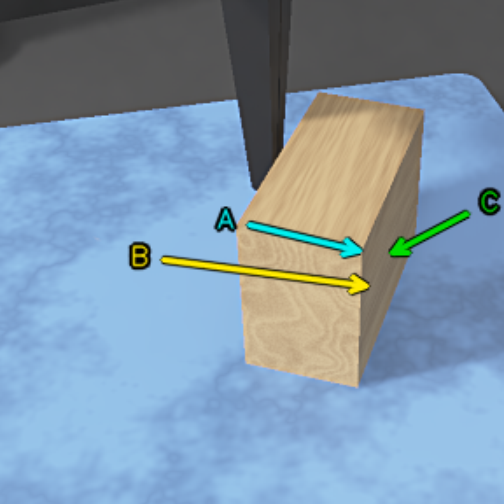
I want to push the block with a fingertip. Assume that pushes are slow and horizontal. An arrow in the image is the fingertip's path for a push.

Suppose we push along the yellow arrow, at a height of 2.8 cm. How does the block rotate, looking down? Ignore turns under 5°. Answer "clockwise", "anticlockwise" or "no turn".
anticlockwise
